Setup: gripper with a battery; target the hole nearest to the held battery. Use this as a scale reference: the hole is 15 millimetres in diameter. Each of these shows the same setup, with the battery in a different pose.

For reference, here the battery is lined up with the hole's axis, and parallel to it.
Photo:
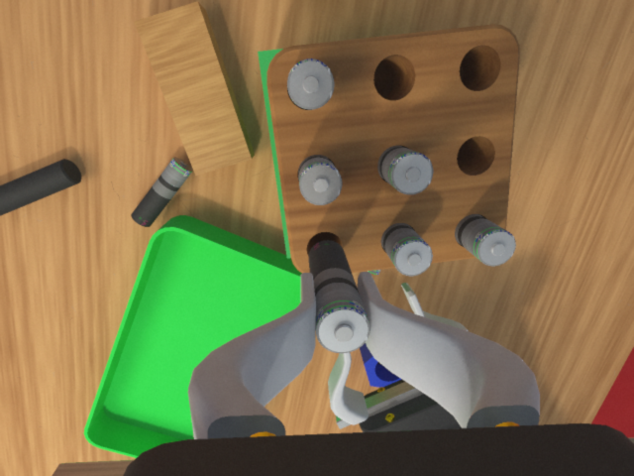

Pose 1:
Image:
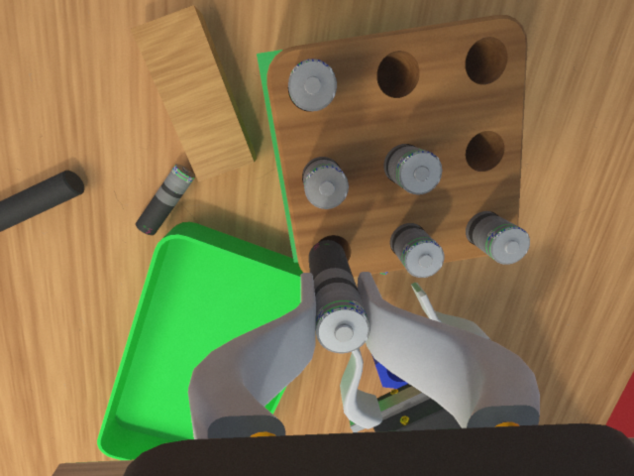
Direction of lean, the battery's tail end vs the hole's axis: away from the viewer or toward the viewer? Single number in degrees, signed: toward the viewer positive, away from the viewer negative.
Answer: 0
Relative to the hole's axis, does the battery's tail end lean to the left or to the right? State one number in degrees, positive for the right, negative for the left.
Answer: 0
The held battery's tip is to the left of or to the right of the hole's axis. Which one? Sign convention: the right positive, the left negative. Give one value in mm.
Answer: -2.7

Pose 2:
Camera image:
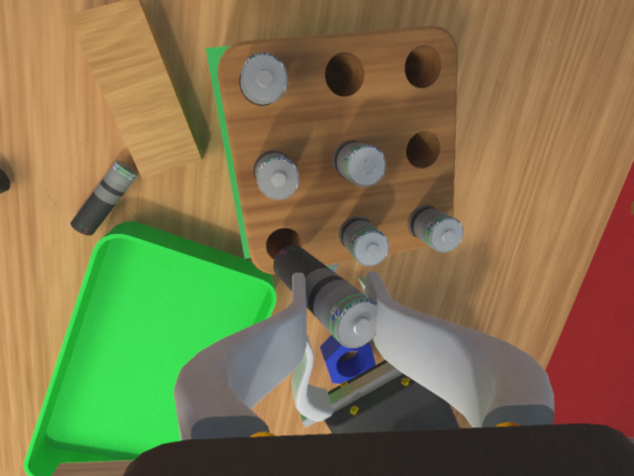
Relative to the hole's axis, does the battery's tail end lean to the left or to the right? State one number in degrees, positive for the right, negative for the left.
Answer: 14
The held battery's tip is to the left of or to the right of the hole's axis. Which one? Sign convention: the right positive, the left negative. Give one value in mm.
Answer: 0.1

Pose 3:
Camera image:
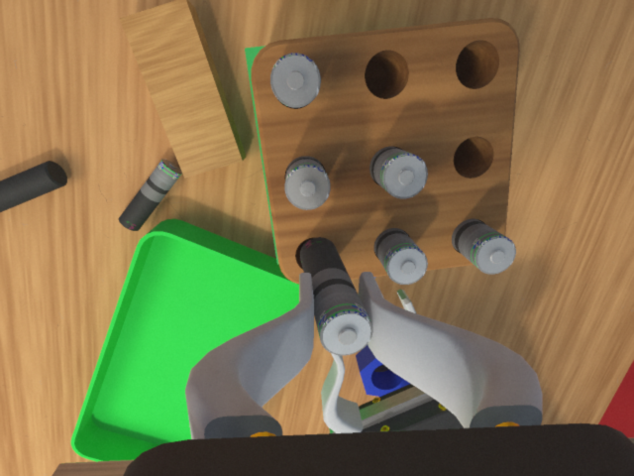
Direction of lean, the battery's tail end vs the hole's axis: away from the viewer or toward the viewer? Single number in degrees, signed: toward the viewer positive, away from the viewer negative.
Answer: -4
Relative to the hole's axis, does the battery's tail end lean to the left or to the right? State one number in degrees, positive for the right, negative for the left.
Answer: 4
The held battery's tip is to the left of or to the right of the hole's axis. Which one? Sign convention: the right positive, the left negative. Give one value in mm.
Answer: 1.5

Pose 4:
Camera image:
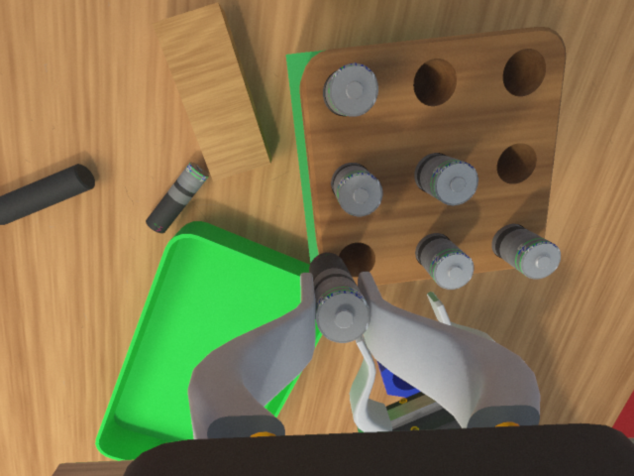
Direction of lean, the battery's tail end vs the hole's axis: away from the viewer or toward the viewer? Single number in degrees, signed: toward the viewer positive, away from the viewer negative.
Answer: 10
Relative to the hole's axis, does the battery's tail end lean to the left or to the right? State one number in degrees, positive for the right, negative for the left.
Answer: 3
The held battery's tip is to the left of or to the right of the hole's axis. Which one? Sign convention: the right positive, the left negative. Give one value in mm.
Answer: -12.3
